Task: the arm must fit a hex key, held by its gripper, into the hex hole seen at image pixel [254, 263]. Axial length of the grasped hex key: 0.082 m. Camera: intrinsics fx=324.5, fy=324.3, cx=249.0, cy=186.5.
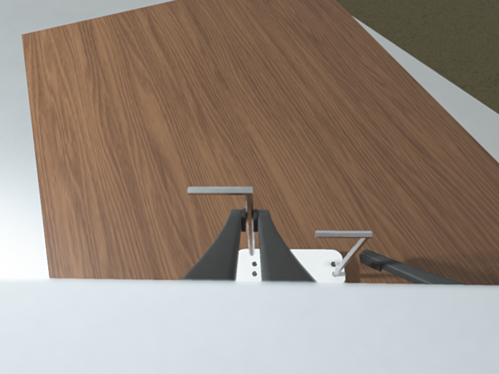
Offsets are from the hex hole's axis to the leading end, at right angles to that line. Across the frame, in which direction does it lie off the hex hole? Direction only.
left

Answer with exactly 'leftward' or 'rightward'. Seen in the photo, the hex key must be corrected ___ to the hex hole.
rightward

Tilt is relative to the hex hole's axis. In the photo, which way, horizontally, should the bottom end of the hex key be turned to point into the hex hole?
Left

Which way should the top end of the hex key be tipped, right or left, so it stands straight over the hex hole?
It should be tipped right.

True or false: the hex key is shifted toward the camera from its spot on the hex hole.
True

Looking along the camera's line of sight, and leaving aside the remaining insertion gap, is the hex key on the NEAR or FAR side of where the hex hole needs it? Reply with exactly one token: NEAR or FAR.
NEAR
